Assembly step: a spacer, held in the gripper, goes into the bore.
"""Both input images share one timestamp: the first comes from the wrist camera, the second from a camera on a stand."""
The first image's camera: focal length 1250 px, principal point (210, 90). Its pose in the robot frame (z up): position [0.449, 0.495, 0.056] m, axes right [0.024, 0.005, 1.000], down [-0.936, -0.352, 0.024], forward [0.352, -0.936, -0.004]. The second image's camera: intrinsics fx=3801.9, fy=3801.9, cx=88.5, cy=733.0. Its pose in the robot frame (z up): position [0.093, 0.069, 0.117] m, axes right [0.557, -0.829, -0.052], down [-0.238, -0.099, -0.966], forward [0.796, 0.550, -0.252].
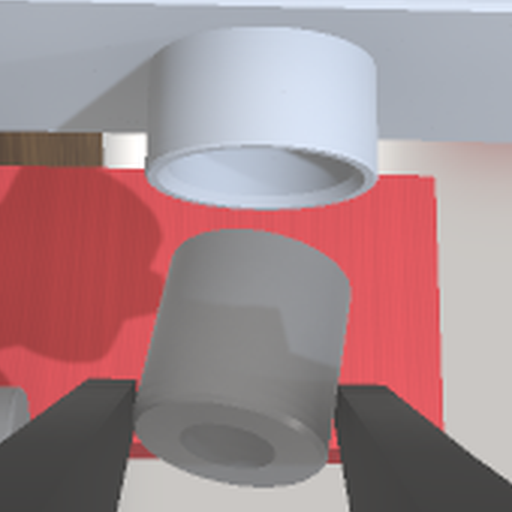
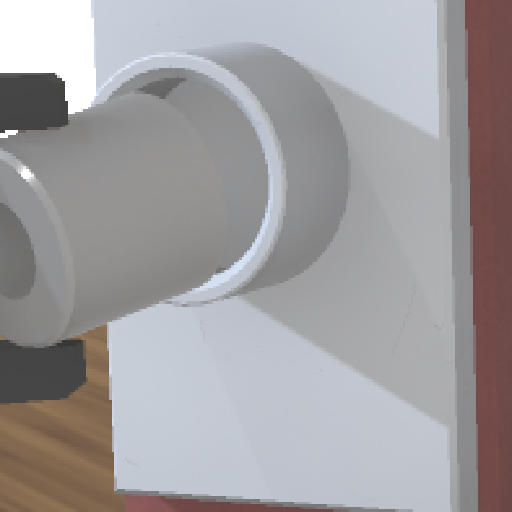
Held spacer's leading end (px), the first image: (259, 281)
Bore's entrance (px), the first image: (260, 180)
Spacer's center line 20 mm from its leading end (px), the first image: (233, 414)
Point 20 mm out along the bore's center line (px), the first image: (259, 326)
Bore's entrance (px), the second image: (176, 180)
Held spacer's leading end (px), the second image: (159, 192)
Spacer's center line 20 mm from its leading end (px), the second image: (32, 239)
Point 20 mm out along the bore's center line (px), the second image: (88, 200)
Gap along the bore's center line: 13 mm
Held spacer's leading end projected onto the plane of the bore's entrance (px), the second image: (214, 179)
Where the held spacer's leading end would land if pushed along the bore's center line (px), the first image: (260, 191)
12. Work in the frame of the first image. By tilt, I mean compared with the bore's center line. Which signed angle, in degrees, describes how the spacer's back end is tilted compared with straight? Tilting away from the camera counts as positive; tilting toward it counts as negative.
-19°
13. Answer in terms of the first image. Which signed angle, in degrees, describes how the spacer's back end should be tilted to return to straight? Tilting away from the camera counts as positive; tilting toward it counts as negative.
+19°
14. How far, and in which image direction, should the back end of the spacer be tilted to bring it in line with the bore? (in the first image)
9° to the right
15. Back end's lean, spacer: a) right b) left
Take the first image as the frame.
b
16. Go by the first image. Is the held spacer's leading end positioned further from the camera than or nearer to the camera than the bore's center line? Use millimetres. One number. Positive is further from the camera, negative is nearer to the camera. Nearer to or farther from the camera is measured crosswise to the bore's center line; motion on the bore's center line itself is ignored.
+6
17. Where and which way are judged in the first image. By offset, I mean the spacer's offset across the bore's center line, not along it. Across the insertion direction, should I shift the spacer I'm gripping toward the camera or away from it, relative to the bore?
I should shift it toward the camera.
